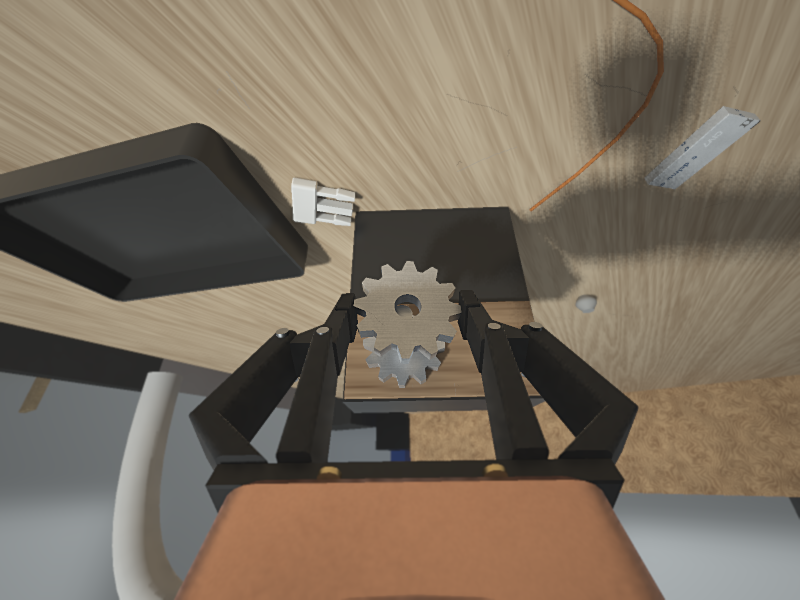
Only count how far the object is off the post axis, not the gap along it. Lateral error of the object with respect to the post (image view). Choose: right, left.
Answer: Right
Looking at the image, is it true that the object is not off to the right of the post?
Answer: No
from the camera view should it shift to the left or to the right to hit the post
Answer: to the left
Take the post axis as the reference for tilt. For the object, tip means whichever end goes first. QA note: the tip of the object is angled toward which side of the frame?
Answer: Left
